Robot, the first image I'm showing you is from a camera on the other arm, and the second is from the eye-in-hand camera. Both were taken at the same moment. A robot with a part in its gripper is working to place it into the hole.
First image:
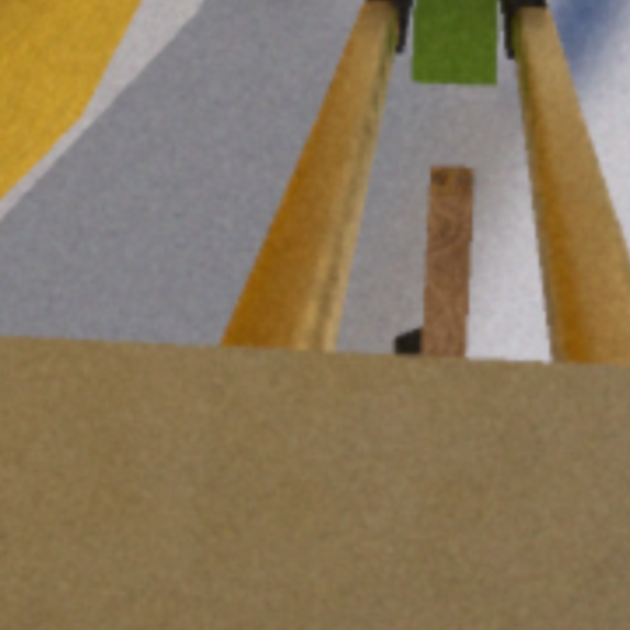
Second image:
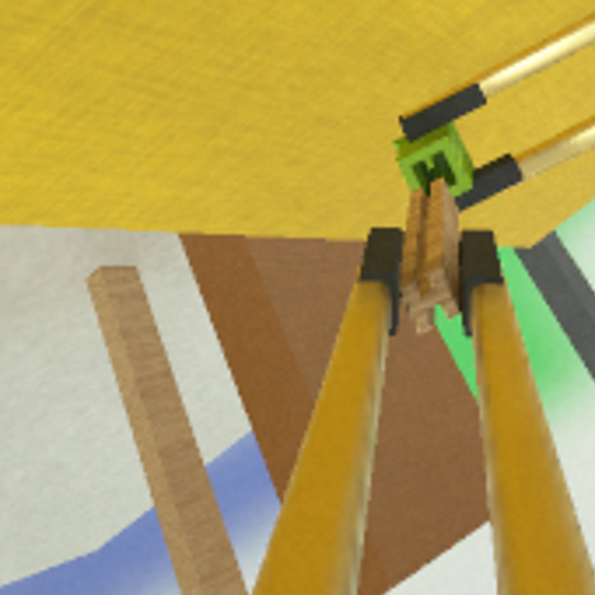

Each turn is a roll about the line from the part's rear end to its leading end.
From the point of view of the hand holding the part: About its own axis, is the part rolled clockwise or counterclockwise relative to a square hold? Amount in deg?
Counterclockwise, 27°
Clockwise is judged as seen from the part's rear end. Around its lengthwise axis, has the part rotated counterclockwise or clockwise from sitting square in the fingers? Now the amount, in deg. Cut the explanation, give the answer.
Counterclockwise, 27°
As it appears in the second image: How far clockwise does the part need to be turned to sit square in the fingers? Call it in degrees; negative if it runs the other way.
27
